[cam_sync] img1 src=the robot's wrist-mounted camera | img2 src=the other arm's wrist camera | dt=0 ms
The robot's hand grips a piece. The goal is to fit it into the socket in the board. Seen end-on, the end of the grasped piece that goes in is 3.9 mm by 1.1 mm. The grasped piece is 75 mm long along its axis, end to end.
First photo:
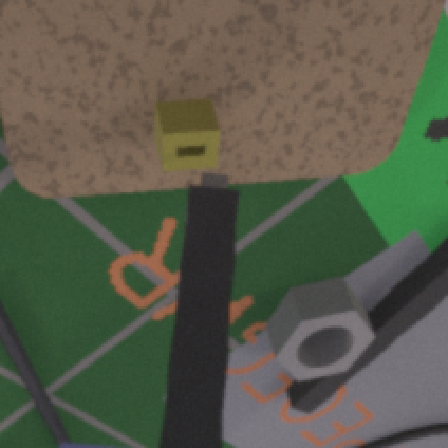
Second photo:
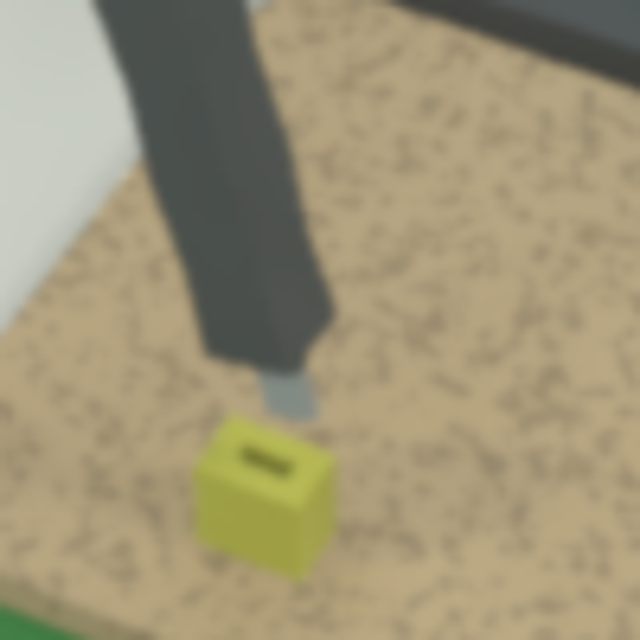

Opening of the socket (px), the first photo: (190, 151)
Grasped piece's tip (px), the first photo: (214, 176)
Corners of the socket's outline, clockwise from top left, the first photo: (176, 147), (205, 144), (205, 155), (176, 157)
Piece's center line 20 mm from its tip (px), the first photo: (205, 272)
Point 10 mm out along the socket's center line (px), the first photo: (202, 193)
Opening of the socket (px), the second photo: (264, 461)
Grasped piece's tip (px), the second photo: (294, 413)
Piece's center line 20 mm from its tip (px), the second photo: (227, 190)
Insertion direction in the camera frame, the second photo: [-0.02, 0.59, 0.80]
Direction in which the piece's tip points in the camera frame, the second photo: [0.20, 0.66, 0.72]
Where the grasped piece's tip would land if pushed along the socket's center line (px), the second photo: (295, 473)
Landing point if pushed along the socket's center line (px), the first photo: (207, 150)
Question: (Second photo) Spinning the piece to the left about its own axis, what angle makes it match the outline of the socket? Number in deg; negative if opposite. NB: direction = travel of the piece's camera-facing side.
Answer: -3
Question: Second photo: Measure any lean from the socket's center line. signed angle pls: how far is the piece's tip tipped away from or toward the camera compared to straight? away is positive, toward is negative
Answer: -7°
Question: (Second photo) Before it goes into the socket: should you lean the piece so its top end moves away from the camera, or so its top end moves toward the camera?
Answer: toward
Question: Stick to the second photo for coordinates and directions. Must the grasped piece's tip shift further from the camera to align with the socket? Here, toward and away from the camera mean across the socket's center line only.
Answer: Yes
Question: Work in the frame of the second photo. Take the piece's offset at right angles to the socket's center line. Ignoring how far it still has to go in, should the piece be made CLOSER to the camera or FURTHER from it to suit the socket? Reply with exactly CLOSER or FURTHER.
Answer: FURTHER
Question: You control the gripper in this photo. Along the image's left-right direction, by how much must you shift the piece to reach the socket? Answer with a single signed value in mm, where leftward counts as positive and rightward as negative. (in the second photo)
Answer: +2.2 mm
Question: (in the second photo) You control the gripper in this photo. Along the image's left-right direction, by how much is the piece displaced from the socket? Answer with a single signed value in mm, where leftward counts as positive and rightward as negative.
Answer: -2.2 mm
